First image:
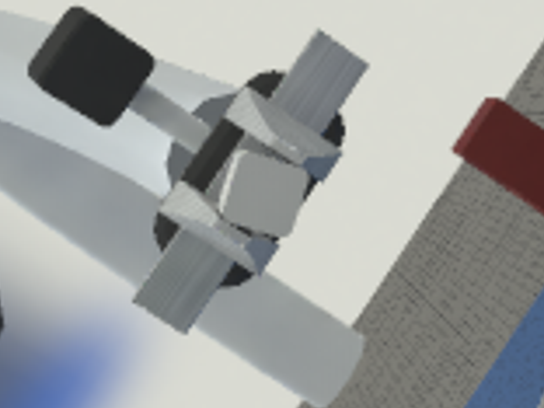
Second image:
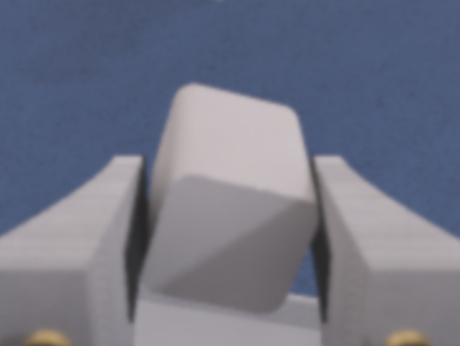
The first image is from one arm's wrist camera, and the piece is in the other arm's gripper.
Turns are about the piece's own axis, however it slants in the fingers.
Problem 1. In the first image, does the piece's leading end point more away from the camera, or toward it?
toward
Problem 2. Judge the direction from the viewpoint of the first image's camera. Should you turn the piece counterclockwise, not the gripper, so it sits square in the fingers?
no
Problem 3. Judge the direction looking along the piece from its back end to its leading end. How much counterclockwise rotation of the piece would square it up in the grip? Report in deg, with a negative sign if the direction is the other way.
17
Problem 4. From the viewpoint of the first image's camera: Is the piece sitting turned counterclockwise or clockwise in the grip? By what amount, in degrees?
counterclockwise, 17°
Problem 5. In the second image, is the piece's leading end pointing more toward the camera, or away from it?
away
